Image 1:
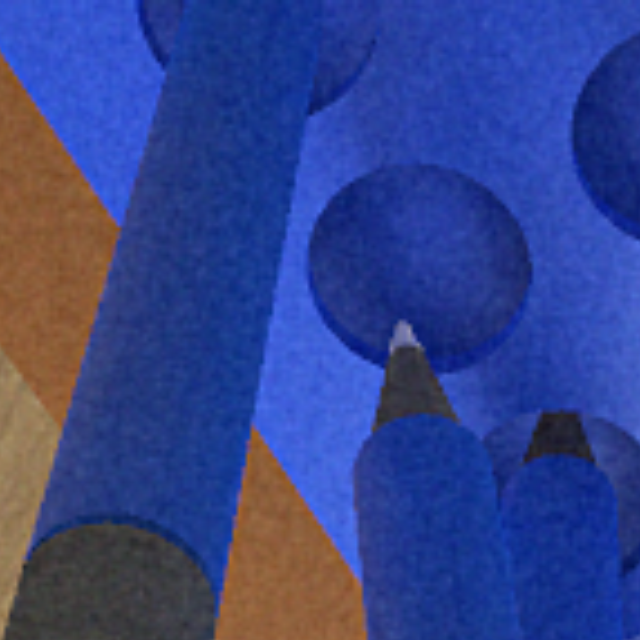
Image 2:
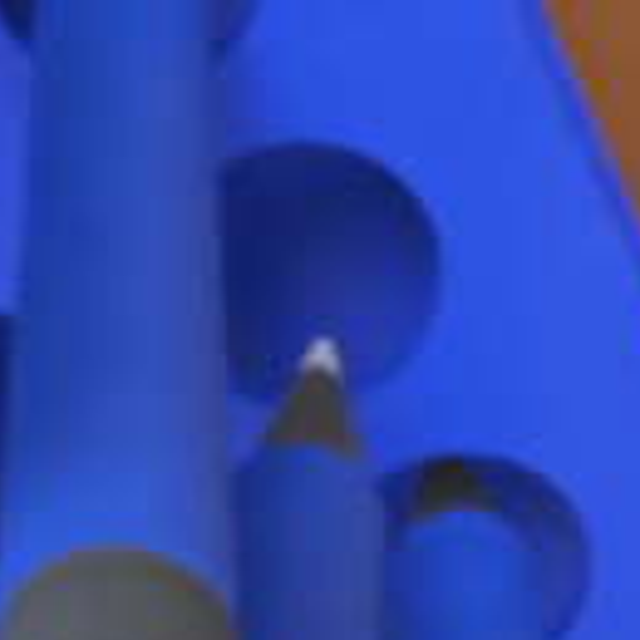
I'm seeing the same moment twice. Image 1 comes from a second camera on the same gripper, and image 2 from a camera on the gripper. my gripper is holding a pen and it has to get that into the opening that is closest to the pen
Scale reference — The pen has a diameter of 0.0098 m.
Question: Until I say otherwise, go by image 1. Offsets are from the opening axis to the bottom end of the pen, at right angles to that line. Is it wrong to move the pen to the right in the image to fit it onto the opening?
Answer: No
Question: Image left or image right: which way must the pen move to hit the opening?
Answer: Image right
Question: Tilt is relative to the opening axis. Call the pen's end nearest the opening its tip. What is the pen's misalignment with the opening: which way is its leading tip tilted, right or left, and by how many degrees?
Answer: Left, 6 degrees
